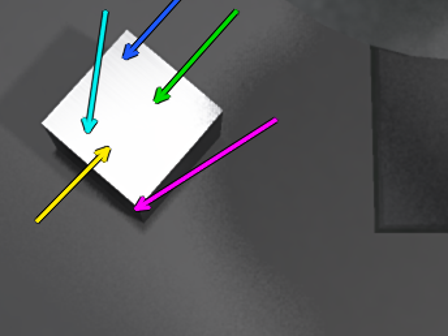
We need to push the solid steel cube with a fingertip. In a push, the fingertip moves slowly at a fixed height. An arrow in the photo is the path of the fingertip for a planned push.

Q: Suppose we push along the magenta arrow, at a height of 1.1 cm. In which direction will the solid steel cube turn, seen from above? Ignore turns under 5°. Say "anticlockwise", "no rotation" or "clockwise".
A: clockwise

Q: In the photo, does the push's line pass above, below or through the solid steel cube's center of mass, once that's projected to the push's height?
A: Below it

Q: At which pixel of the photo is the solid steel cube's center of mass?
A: (135, 130)

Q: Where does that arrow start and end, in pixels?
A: From (275, 120) to (136, 208)
